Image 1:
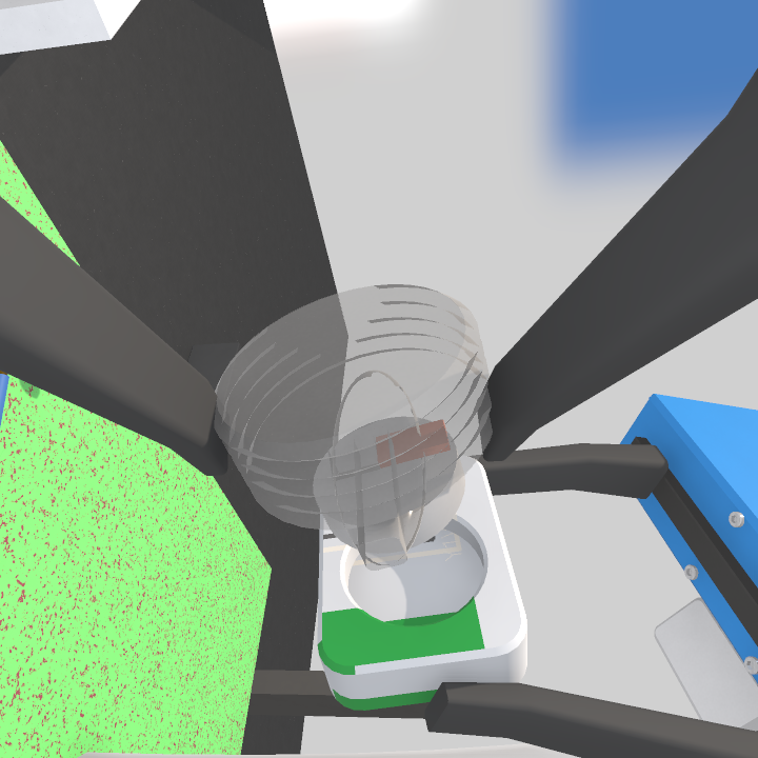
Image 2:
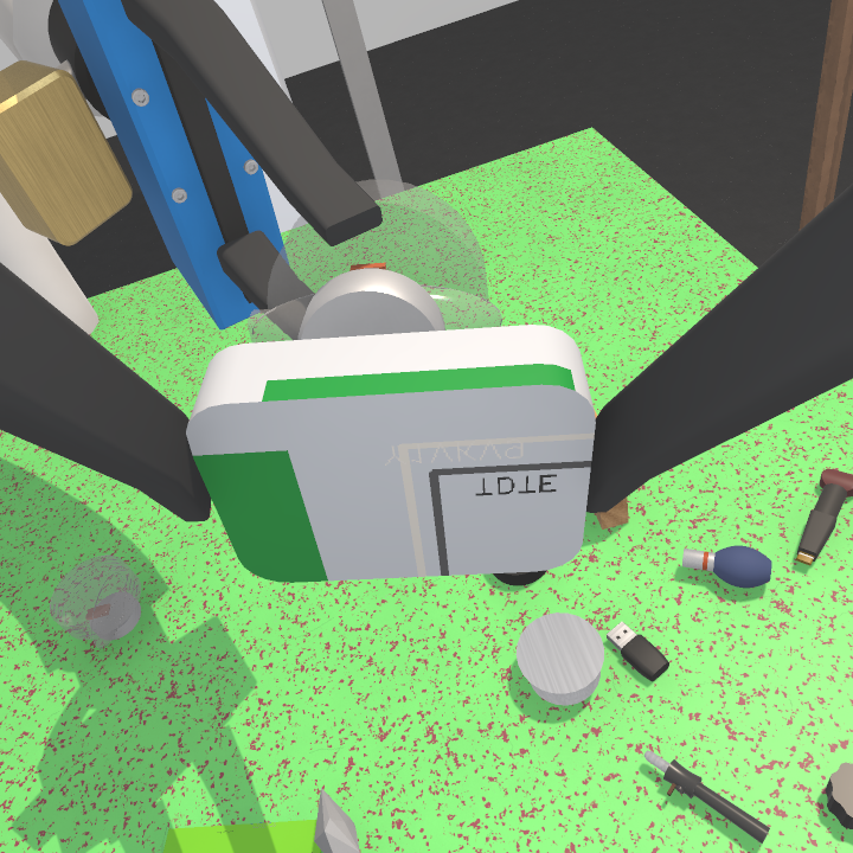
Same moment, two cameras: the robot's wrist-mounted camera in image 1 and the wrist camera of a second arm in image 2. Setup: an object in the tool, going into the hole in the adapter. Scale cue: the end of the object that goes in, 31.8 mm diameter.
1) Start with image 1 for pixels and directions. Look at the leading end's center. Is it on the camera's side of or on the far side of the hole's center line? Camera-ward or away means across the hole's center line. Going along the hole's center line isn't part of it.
Camera's side
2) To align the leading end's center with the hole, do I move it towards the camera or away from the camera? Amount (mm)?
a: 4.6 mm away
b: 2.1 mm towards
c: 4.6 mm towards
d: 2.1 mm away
d
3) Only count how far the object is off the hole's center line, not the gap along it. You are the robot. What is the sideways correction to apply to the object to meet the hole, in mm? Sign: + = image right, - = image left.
+1.5 mm
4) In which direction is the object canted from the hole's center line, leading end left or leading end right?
Right
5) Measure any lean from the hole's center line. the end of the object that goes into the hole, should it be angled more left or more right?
left
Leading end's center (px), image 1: (395, 497)
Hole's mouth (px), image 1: (413, 560)
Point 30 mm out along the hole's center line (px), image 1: (398, 472)
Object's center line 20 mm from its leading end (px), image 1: (369, 430)
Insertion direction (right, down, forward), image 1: [0.13, 0.81, 0.57]
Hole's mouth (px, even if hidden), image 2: (373, 433)
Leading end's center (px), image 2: (371, 356)
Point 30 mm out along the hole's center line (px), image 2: (381, 335)
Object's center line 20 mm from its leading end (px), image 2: (378, 314)
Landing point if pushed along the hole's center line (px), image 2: (363, 439)
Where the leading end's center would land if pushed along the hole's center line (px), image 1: (407, 568)
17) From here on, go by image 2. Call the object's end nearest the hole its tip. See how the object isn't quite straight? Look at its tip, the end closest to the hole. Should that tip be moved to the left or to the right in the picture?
Right
